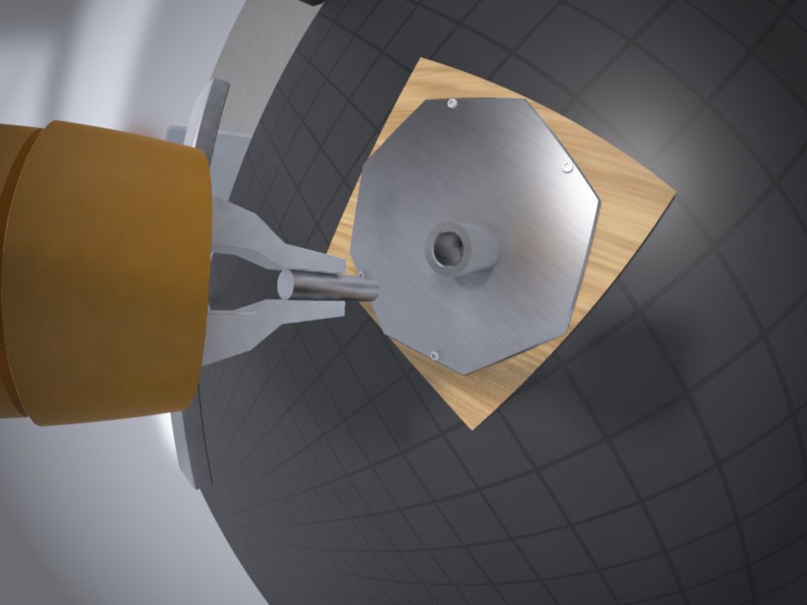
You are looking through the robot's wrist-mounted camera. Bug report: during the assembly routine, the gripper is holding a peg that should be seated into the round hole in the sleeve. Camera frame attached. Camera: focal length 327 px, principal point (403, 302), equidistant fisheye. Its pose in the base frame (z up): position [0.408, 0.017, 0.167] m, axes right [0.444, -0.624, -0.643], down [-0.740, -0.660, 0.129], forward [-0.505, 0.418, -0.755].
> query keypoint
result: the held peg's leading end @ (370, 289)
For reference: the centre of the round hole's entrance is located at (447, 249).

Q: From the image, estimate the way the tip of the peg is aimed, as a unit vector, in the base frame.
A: [-0.16, -0.04, -0.99]
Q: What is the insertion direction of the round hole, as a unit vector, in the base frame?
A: [0.00, 0.00, -1.00]
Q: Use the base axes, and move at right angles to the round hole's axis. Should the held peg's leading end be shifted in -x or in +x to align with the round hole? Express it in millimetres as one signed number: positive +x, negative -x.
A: 31.3
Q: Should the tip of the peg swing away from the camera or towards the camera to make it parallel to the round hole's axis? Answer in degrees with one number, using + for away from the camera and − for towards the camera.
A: -4
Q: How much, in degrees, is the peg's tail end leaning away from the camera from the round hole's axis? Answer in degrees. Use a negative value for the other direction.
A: -4
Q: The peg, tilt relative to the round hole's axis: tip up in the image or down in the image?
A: down
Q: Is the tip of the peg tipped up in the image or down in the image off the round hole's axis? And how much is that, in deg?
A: 8 deg down
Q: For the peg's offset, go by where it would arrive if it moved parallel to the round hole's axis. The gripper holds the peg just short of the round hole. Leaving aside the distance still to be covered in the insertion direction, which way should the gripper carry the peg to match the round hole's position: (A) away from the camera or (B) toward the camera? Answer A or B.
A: B
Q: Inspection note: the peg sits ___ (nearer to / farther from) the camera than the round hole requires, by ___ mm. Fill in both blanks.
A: Farther from, 33.1 mm
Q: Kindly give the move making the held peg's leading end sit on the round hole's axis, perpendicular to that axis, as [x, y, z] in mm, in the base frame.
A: [31.3, -16.5, 0.0]
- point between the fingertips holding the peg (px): (335, 287)
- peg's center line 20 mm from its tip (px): (331, 287)
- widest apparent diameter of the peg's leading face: 24 px
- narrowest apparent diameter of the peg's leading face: 18 px
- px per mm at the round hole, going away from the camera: 2.5
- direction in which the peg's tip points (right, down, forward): [0.59, 0.01, 0.81]
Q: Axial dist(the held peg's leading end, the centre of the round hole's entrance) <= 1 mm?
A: no
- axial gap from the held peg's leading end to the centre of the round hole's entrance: 5.4 mm
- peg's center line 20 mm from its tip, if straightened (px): (329, 295)
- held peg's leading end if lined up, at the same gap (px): (438, 249)
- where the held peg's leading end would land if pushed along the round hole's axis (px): (379, 288)
